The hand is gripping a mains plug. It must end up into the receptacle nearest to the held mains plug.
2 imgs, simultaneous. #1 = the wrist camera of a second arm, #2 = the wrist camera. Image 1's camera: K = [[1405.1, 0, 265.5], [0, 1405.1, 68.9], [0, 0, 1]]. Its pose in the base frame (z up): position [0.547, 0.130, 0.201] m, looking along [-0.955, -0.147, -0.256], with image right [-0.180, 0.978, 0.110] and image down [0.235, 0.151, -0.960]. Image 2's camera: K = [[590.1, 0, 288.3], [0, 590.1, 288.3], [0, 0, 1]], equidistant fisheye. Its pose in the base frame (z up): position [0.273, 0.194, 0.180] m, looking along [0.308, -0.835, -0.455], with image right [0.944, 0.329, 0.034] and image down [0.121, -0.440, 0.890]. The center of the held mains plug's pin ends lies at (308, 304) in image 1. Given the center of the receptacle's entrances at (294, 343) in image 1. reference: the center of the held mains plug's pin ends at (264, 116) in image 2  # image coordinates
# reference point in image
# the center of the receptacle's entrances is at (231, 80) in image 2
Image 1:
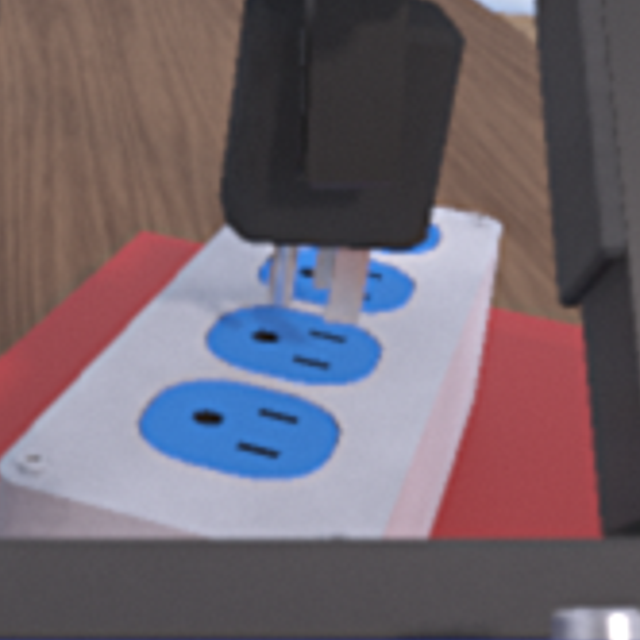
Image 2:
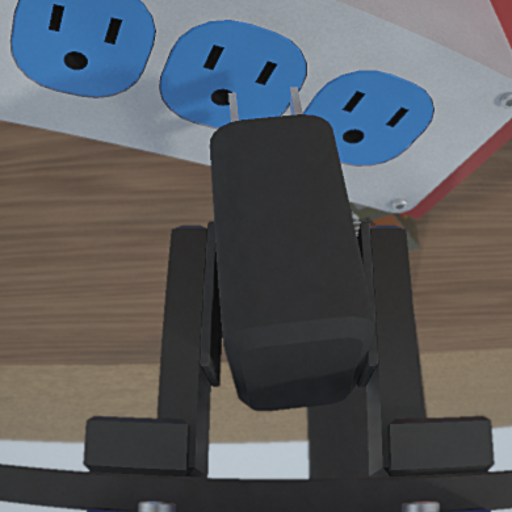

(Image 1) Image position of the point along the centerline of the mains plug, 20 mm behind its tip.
(323, 209)
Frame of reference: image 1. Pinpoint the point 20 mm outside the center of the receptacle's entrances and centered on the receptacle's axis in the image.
(306, 249)
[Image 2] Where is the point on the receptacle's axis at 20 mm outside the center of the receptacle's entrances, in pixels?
(229, 145)
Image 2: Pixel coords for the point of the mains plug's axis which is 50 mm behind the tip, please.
(293, 328)
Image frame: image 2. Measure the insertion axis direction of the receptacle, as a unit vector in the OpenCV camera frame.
[-0.03, -0.89, 0.46]
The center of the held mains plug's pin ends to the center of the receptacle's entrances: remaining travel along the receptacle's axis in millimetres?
11.9 mm
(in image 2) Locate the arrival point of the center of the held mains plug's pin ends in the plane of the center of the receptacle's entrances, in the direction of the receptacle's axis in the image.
(263, 79)
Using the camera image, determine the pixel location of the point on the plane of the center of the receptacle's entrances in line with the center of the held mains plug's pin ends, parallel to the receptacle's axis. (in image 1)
(301, 361)
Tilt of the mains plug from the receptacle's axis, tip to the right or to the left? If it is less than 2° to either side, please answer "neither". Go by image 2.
left
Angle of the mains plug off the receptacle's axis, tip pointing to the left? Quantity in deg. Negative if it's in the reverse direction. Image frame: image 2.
5
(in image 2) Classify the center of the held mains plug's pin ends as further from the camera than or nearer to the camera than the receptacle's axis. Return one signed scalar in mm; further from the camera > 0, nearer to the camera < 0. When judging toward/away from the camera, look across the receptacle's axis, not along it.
-0.5
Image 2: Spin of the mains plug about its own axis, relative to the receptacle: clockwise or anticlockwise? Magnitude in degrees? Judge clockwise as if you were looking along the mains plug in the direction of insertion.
anticlockwise, 25°
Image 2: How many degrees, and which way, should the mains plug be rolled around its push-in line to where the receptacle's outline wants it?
25° clockwise.
